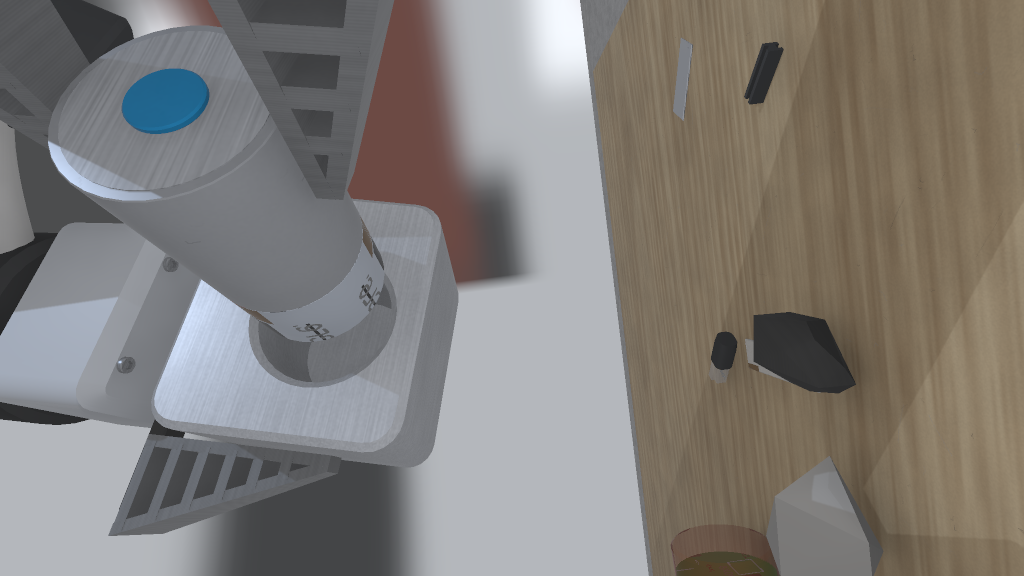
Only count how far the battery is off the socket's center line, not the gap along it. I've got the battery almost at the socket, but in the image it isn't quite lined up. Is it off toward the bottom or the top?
top
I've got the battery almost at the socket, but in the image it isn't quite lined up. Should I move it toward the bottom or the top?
bottom
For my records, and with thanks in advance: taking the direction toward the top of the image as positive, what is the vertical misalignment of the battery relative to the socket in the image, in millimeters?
+6.6 mm
